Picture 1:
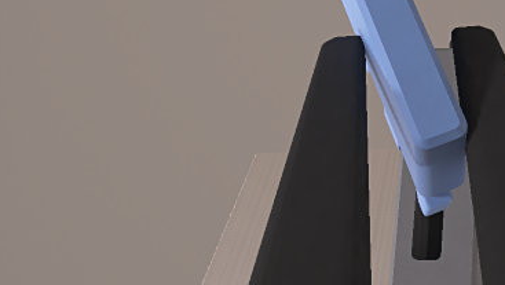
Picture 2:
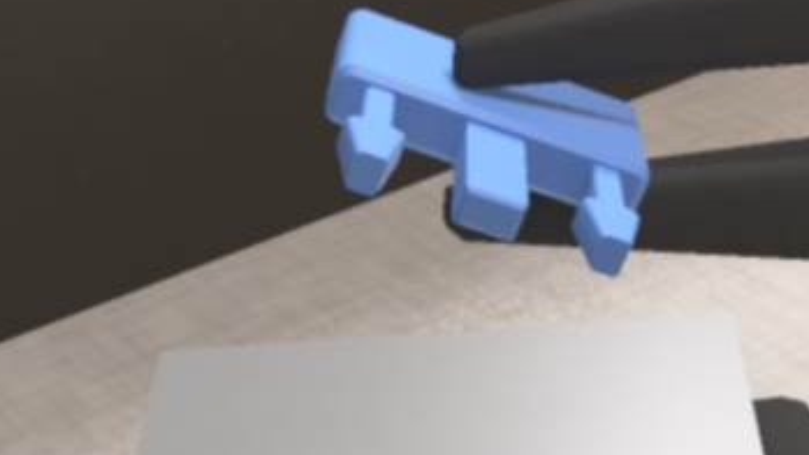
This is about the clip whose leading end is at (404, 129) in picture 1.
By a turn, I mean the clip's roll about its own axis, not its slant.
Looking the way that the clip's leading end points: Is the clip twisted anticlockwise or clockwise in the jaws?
Anticlockwise

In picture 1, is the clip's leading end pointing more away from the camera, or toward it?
Away
